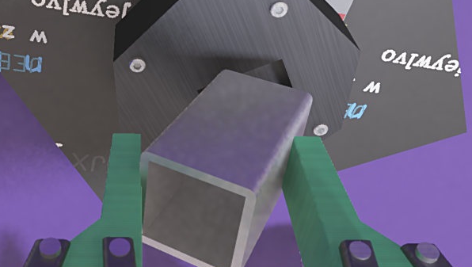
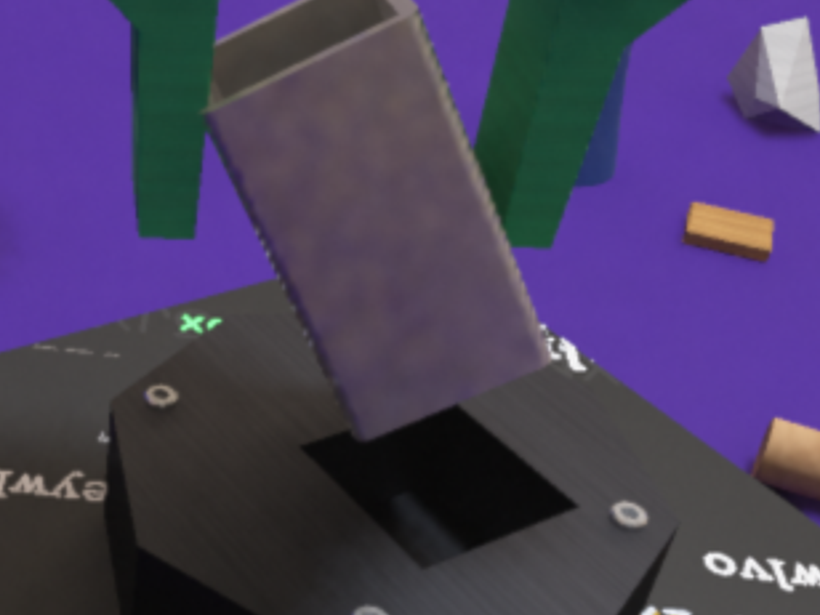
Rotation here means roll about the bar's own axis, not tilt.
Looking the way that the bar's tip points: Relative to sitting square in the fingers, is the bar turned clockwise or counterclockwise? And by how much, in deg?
2° clockwise
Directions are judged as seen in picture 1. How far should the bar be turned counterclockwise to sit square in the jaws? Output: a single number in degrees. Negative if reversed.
2
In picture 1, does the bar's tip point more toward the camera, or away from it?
Away
